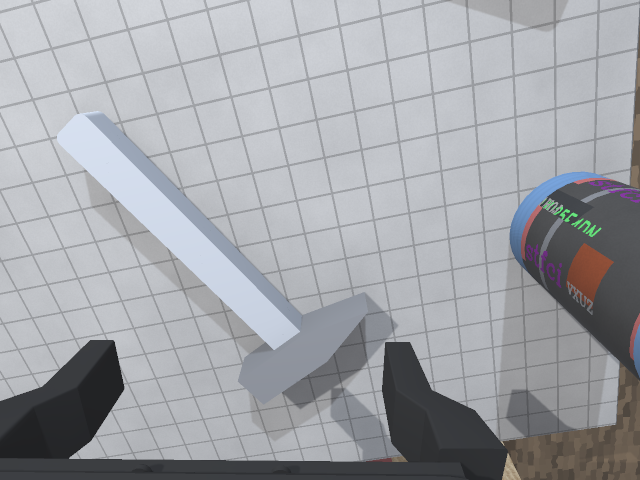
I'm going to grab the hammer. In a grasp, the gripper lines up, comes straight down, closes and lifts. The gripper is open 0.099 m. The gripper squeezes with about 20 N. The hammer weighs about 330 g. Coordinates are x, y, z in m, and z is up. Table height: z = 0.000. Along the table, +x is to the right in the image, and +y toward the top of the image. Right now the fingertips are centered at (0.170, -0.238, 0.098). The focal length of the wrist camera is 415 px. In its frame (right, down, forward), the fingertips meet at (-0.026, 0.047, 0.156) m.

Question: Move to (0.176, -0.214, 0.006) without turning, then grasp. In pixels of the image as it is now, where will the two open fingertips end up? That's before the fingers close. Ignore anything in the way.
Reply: (199, 225) and (376, 226)

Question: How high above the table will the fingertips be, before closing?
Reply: 0.006 m

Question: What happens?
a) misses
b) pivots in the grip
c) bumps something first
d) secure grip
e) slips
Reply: c
